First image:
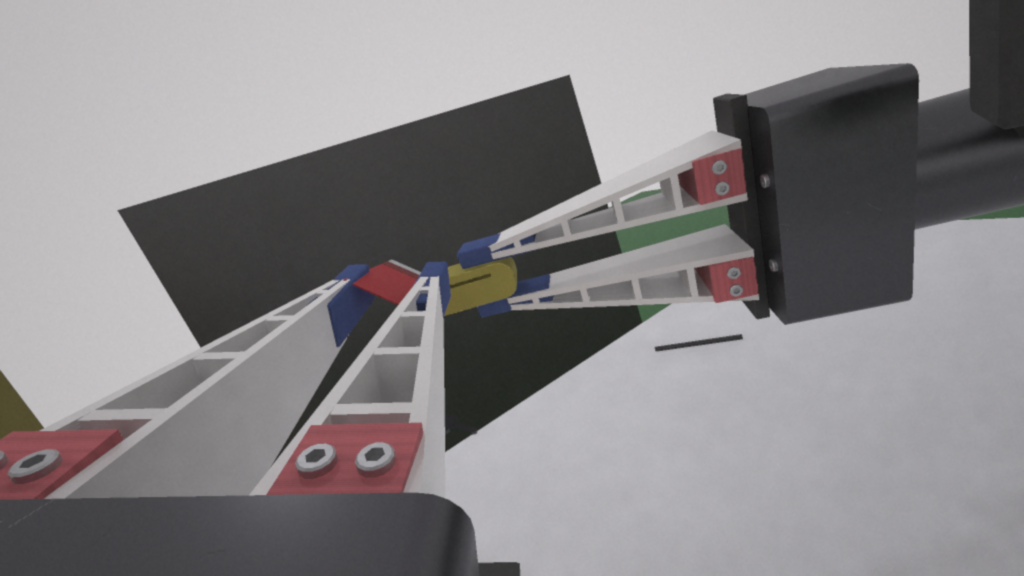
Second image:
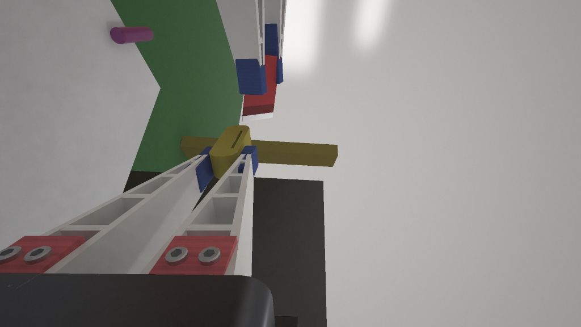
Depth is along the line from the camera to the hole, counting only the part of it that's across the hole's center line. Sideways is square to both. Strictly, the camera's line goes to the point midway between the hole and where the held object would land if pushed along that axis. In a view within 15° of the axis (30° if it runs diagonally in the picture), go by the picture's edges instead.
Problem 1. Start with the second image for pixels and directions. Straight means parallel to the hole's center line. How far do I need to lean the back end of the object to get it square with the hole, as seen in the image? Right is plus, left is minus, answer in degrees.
-12°

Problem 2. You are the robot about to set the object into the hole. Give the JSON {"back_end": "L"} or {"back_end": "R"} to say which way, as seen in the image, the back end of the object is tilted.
{"back_end": "R"}

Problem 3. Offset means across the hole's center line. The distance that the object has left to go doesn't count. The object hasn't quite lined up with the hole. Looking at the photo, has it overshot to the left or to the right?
It has overshot to the right.

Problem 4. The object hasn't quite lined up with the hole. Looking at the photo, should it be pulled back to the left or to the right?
It should be pulled back to the left.

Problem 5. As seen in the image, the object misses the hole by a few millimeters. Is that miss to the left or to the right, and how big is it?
To the right, 16 mm

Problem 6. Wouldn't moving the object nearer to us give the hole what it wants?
Yes
